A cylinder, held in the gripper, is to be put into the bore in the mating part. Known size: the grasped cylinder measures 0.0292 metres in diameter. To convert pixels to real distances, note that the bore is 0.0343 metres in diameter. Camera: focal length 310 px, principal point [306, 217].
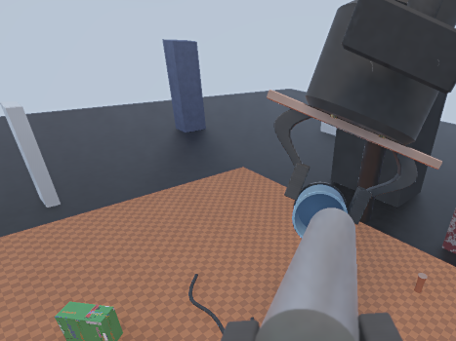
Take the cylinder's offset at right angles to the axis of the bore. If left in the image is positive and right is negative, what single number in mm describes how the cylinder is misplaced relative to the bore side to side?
-7 mm

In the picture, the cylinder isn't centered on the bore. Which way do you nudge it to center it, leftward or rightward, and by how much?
Leftward, 7 mm

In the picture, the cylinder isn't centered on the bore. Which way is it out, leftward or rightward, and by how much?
Rightward, 7 mm

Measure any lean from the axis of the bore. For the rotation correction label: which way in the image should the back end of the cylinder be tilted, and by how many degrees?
Right, 6°

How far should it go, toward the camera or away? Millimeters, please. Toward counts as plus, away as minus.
+3 mm

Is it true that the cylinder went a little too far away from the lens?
Yes

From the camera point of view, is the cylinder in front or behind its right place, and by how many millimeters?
Behind, 3 mm
